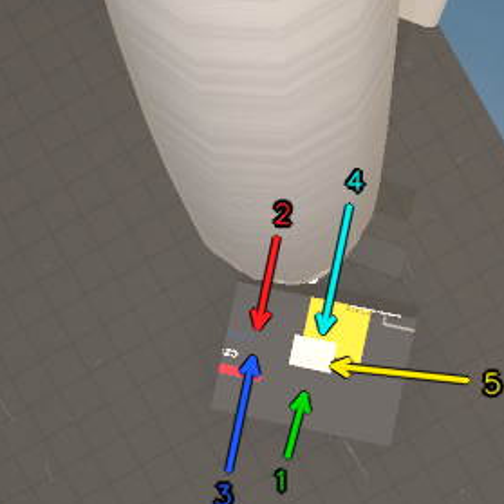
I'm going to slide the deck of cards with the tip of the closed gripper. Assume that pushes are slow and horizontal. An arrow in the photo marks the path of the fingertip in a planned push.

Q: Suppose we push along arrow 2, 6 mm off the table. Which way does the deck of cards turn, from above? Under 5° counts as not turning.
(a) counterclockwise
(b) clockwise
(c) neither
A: a
